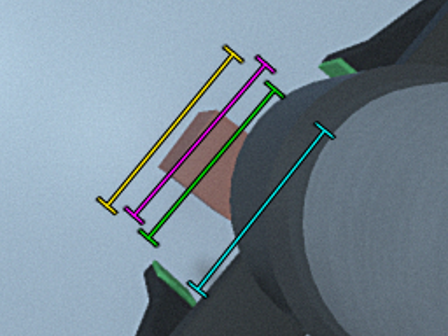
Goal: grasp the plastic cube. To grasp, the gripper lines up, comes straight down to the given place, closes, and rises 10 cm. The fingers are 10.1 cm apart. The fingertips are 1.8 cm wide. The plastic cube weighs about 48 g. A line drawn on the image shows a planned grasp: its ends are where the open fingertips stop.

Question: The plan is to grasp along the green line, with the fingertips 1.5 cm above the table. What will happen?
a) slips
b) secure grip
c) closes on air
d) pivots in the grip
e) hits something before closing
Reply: b
